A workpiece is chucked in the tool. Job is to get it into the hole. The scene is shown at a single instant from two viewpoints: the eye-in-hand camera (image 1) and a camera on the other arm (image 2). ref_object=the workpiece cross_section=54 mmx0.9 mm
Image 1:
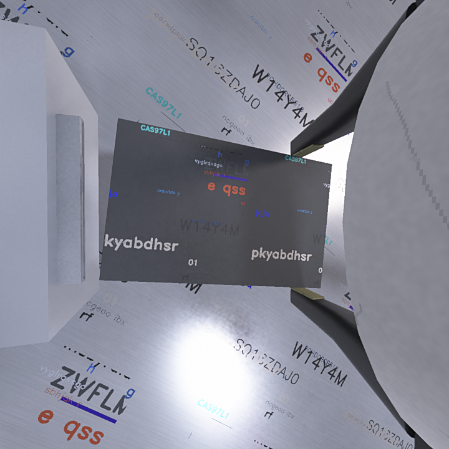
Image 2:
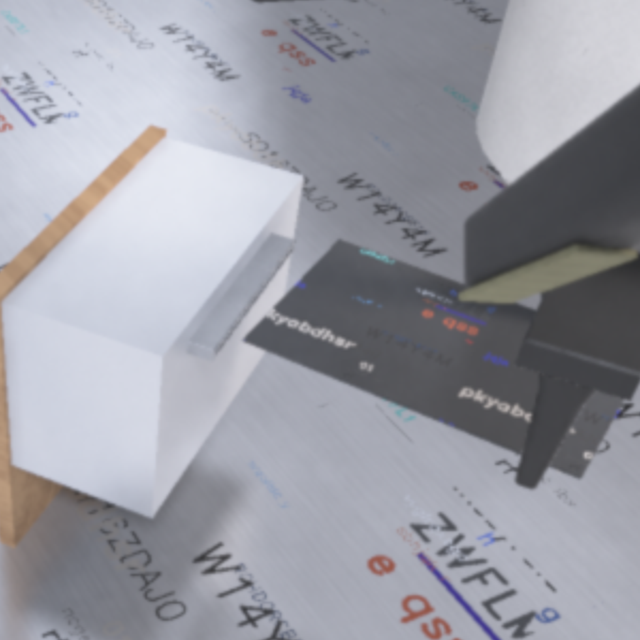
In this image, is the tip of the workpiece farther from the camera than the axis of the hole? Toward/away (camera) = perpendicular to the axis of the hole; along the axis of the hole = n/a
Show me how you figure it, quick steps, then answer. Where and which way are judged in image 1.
Image 1: leading end at (108, 198), hole at (83, 200)
Image 2: leading end at (292, 287), hole at (256, 297)
Let g be the gap along the axis, d the offset away from image 1's camera, and s the offset downward in image 1
s ≈ -0.9 mm
In image 1 it looks 7.1 mm out along the axis: 0.96 g + 0.29 d = 7.1
In image 2 it looks -5.2 mm across the axis (down is positive): 0.75 d + 0.67 s = -5.2
Solving: g = 9.2 mm, d = -6.1 mm
Answer: No

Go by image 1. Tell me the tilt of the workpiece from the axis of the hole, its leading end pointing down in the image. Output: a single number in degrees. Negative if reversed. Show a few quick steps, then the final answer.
Leading end at (108, 198)
50 mm back along its center line: (248, 216)
If it were straight, that would be at (249, 201)
The difference has a component of 14.3 px down in the image
At about 2.56 px/mm, that's 14.3 / 2.56 = 5.6 mm
Its back end leans asin(5.6 / 50) = 6° that way, so its leading end points up in the image
Answer: -6
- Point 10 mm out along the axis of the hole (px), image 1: (115, 201)
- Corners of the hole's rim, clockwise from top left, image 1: (82, 124), (83, 125), (84, 275), (83, 276)
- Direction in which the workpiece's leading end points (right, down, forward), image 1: [-0.96, -0.11, -0.26]
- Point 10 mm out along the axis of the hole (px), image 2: (291, 308)
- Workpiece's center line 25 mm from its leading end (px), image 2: (380, 321)
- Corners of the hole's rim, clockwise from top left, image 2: (292, 247), (291, 251), (216, 353), (217, 349)
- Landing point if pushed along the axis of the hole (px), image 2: (259, 277)
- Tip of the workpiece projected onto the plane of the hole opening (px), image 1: (76, 197)
